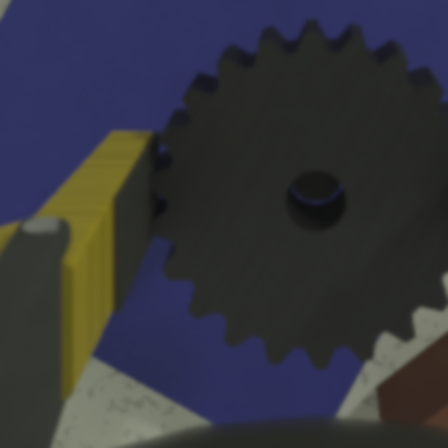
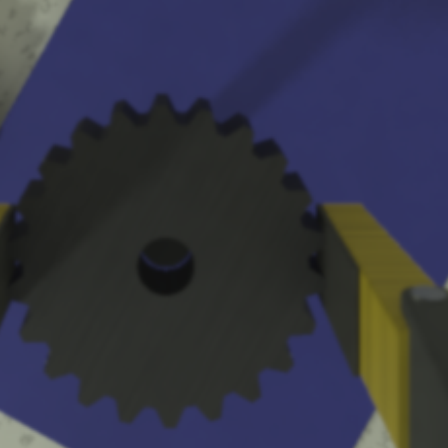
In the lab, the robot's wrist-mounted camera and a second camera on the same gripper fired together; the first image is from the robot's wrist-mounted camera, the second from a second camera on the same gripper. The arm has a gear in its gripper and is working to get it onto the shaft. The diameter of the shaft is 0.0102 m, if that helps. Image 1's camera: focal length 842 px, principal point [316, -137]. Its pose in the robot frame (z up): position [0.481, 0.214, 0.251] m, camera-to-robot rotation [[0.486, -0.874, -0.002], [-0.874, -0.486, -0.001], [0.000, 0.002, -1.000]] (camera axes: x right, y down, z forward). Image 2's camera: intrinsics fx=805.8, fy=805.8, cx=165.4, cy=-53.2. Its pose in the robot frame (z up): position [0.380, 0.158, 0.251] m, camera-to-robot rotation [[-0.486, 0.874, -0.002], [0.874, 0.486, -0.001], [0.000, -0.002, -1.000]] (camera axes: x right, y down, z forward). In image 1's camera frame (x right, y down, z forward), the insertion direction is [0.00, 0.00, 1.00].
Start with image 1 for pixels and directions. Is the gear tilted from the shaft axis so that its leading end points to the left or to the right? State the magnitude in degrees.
0°

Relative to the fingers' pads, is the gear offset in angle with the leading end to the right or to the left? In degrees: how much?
0°
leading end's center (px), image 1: [315, 175]
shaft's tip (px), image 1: [315, 174]
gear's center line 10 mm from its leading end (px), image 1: [315, 196]
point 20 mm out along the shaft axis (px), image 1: [315, 220]
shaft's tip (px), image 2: [165, 241]
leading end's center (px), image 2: [165, 242]
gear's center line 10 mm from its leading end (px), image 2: [165, 262]
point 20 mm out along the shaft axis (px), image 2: [165, 284]
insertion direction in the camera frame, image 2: [0.00, 0.00, 1.00]
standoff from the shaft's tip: 0.2 mm
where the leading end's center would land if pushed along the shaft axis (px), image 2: [165, 241]
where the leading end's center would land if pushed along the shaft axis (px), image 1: [315, 174]

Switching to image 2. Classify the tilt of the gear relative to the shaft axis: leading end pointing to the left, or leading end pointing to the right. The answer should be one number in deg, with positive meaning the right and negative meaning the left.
0
